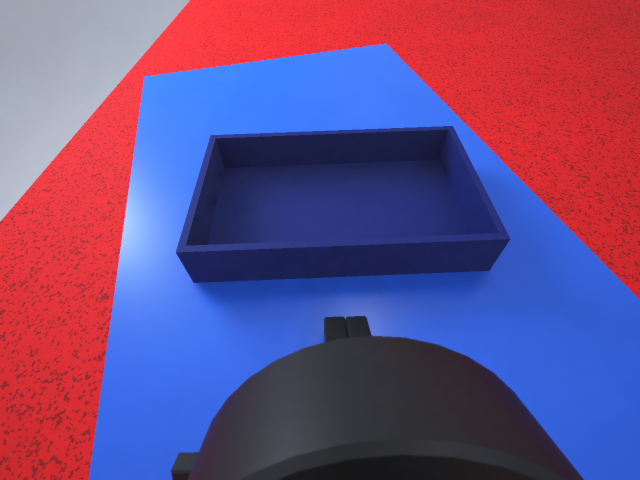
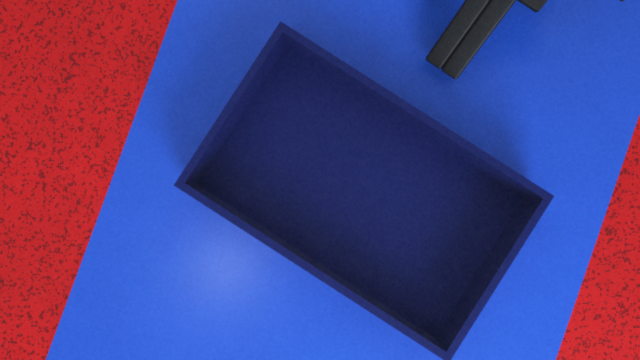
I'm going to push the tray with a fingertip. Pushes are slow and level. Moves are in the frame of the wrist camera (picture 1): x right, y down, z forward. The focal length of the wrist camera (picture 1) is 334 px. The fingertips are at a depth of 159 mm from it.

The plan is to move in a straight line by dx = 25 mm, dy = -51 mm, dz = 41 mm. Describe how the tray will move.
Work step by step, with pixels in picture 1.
The push goes from (345, 324) to (382, 221).
In picture 1, it goes mostly up.
The center of mass is at (336, 202).
The push's line passes right of the center of mass.
Pushing up, right of the center of mass, turns it counterclockwise.
Answer: It slides, and turns counterclockwise by about 15° (seen from above).

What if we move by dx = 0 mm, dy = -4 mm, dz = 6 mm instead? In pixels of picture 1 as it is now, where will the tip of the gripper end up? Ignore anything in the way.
(344, 312)

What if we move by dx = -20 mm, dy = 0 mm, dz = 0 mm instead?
(304, 324)
